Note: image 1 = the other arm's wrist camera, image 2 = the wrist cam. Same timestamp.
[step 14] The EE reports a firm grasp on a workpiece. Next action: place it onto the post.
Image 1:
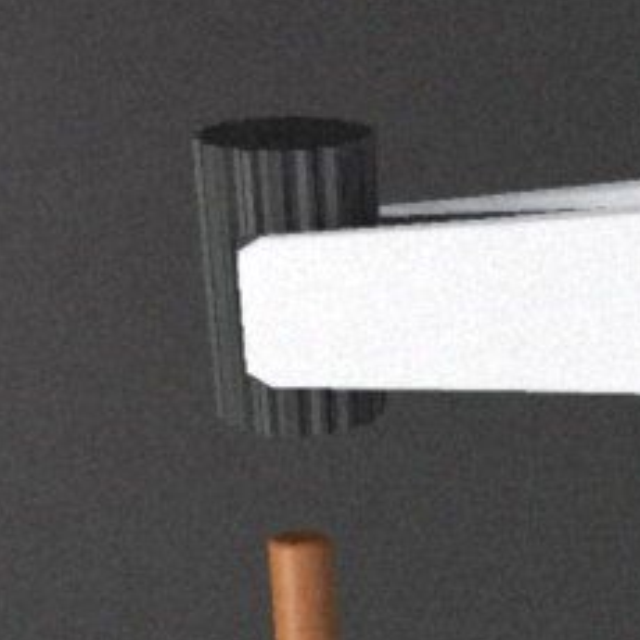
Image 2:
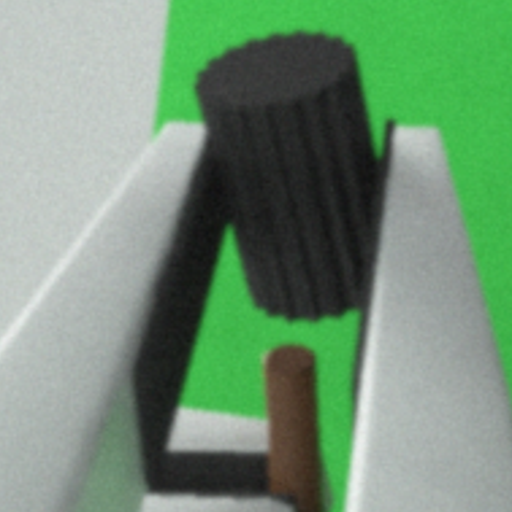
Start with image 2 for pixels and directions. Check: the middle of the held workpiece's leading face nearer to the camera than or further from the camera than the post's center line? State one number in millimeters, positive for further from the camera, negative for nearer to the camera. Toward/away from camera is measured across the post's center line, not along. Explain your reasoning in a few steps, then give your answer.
Image 2: leading end at (324, 277), post at (289, 357)
Image 1: leading end at (302, 407), post at (299, 537)
Let g be the gap along the axis, d the offset away from image 2's camera, and s the offset to the right in image 2
s ≈ 3.7 mm
In image 2 it looks 7.2 mm out along the axis: 0.79 g + 0.61 d - 0.01 s = 7.2
In image 1 it looks 1.0 mm across the axis (right is positive): -0.99 d - 0.16 s = 1.0
Solving: g = 10.4 mm, d = -1.6 mm
Final answer: -1.6
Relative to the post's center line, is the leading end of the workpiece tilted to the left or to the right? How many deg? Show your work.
Leading end at (324, 277)
20 mm back along its center line: (280, 91)
If it were straight, that would be at (316, 89)
The difference has a component of 35.9 px to the left
At about 11.53 px/mm, that's 35.9 / 11.53 = 3.1 mm
Its tail end leans asin(3.1 / 20) = 9° that way, so its leading end points to the right
Final answer: 9° right
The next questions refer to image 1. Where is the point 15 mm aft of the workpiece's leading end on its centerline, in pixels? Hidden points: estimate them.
(290, 229)
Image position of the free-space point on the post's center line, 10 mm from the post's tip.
(291, 420)
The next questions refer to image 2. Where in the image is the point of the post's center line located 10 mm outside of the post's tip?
(284, 273)
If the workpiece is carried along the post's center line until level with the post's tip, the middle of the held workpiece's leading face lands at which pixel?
(328, 364)
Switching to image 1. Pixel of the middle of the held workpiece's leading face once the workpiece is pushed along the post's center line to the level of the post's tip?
(309, 525)
